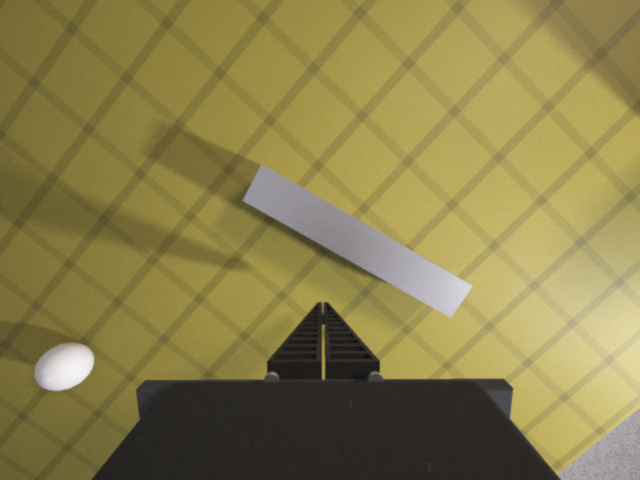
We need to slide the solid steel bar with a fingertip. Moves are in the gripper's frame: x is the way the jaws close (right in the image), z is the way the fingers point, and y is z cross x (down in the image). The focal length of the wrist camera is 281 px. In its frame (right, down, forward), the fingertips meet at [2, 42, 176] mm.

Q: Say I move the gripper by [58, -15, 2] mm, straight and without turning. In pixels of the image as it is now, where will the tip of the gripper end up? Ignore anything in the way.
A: [415, 281]

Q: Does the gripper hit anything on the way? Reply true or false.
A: true

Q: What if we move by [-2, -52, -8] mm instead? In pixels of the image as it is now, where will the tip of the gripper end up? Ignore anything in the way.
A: [319, 225]

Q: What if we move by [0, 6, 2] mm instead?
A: [322, 314]

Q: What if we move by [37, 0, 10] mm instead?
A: [379, 299]

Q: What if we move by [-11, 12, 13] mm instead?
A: [306, 316]

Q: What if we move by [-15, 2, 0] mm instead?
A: [298, 309]

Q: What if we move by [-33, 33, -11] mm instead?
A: [268, 365]

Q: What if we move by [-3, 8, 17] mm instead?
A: [318, 308]
